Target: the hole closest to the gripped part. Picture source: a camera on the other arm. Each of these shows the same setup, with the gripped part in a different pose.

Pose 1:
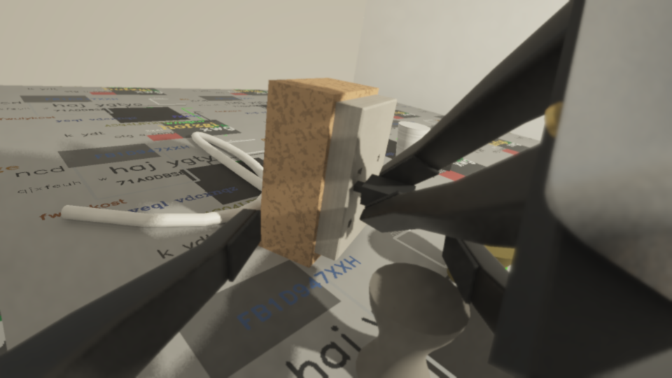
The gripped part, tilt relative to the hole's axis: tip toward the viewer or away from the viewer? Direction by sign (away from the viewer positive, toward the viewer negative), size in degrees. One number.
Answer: 1

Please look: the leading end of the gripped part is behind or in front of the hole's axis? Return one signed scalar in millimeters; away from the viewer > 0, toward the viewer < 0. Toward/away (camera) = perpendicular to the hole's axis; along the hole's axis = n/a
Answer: -0.5

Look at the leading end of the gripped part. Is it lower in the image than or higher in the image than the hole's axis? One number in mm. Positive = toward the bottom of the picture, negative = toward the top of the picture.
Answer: 5.7
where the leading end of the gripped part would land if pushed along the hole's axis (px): [355, 185]
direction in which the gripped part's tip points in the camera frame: [-0.90, -0.28, 0.35]

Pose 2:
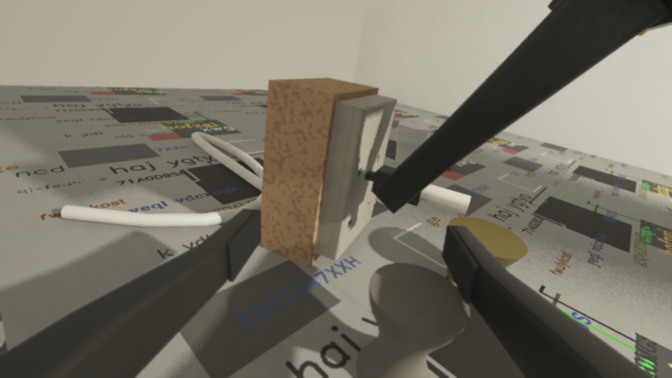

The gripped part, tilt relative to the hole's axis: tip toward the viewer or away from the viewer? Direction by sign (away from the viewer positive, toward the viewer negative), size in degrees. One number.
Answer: 0

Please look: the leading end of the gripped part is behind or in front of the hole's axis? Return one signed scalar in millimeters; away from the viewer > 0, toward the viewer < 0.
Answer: 0.0

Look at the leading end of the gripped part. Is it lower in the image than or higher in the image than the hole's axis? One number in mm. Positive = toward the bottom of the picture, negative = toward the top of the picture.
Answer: 0.0
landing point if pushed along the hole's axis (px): [359, 172]
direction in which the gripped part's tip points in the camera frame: [-0.90, -0.30, 0.33]

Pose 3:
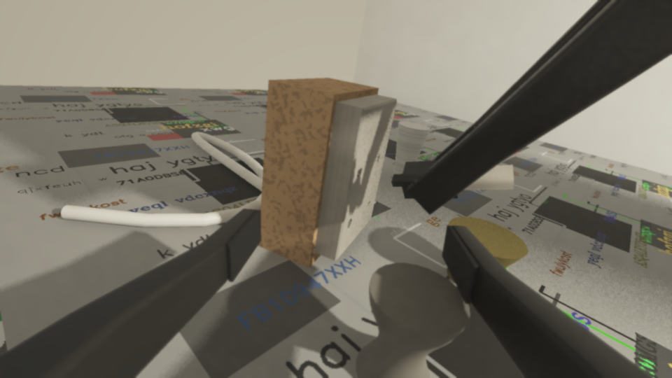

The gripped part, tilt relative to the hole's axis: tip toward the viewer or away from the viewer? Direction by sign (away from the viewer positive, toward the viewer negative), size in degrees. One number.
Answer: 7

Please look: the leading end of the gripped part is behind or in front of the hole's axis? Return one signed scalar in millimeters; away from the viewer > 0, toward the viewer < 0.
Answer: -5.1

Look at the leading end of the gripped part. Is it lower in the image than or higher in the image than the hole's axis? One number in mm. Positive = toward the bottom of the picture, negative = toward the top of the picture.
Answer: -0.8
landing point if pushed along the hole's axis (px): [356, 169]
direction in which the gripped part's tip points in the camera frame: [-0.90, 0.02, 0.44]

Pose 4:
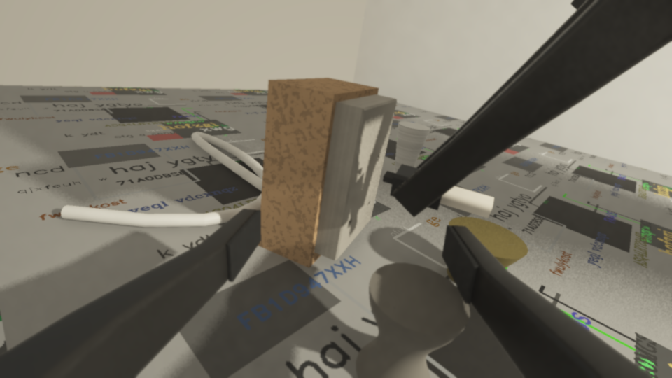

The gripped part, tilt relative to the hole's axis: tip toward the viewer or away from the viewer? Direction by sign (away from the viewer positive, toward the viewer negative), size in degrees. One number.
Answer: 0

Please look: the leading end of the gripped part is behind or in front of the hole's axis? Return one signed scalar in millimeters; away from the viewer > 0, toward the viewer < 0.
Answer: -0.6

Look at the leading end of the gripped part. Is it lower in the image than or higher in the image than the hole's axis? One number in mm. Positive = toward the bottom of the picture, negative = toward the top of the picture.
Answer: -1.6
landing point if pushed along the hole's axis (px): [360, 168]
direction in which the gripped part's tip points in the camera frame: [-0.90, -0.30, 0.33]

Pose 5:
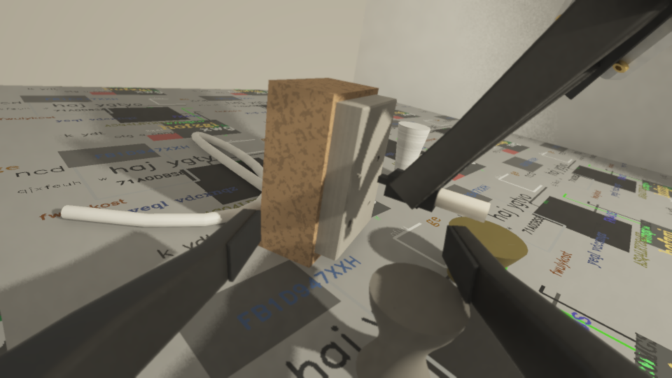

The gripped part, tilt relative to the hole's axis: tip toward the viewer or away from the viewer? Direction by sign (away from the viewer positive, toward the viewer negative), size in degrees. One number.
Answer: 3

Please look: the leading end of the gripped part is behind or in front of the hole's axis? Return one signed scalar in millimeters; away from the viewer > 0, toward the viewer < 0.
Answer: -3.9

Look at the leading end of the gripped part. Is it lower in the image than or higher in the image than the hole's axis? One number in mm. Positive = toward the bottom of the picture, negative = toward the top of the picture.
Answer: -0.3
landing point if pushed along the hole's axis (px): [357, 170]
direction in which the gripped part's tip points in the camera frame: [-0.87, -0.31, 0.38]

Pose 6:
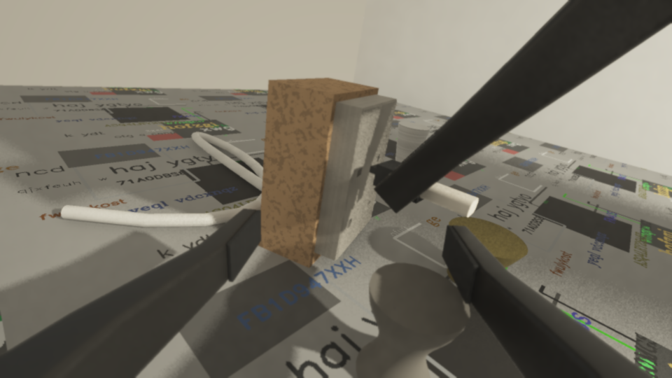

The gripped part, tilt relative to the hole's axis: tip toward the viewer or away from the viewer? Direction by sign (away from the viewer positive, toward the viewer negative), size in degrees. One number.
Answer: 15

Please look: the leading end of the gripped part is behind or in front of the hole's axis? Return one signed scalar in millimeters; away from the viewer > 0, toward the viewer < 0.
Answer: -3.3

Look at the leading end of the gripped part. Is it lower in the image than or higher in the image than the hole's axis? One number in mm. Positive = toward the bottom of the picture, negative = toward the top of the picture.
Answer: -3.2
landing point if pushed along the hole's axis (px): [359, 164]
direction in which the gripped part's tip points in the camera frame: [-0.75, -0.36, 0.55]
